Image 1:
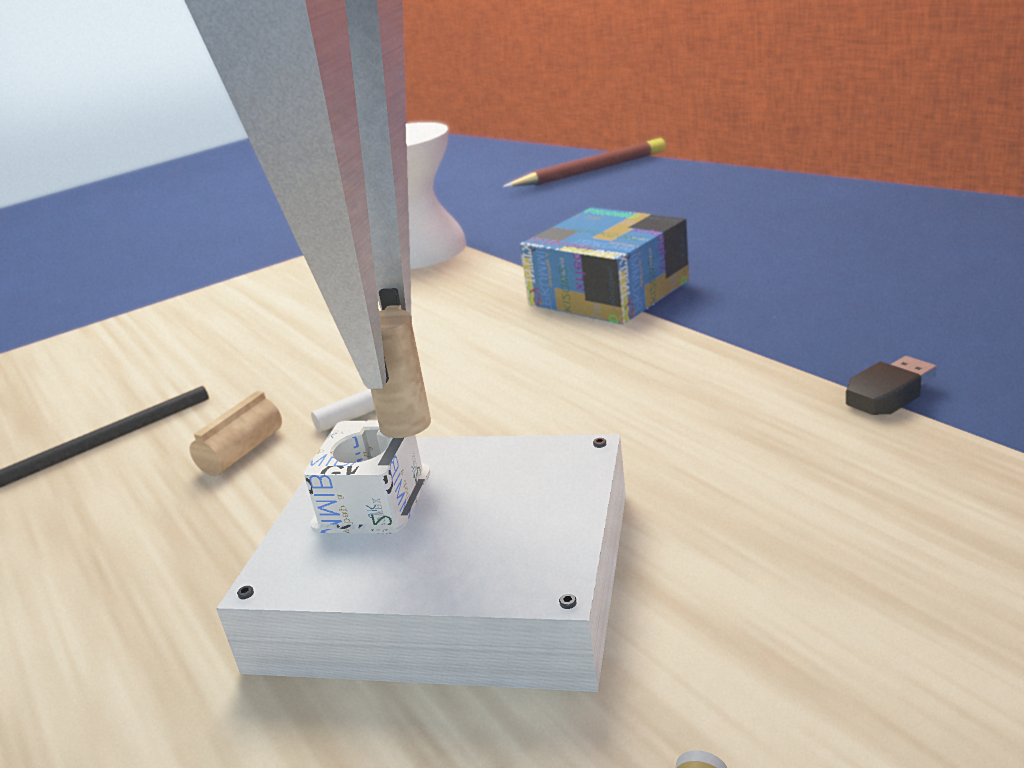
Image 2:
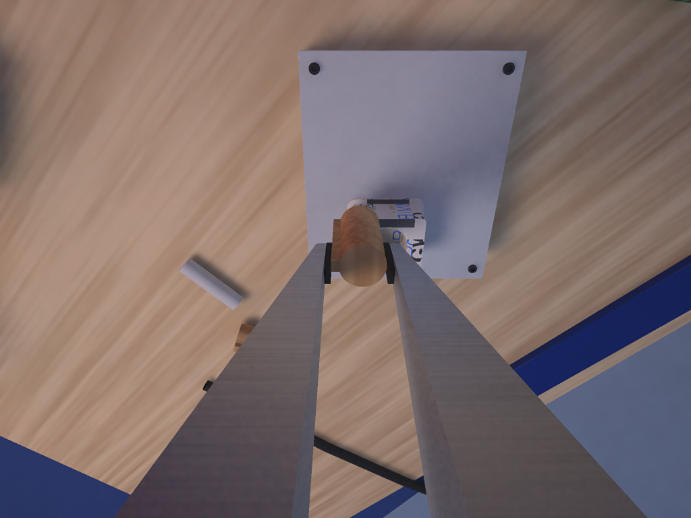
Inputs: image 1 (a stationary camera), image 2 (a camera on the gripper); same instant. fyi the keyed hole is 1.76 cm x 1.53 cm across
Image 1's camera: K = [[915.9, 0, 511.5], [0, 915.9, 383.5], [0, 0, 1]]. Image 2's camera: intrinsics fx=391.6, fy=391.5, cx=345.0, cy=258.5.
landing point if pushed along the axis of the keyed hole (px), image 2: [359, 223]
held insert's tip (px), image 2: [359, 223]
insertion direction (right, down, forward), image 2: [0.00, -0.48, 0.88]
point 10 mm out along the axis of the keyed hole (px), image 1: [352, 415]
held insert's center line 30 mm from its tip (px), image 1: [384, 328]
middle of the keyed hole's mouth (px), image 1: [360, 446]
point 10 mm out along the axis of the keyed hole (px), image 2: [390, 259]
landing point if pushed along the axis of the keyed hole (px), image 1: [405, 424]
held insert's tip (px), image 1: [405, 424]

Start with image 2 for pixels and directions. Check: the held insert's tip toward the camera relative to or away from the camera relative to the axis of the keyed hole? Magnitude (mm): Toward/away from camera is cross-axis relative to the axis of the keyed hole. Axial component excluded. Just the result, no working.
toward, 11.6 mm

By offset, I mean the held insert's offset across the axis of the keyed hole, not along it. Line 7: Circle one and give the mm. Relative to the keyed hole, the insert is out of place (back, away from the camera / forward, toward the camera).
Forward, toward the camera, 11.6 mm
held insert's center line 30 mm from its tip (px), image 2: [362, 262]
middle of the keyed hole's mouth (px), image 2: [387, 246]

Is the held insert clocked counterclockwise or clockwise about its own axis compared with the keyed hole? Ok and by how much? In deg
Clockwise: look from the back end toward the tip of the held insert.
0°
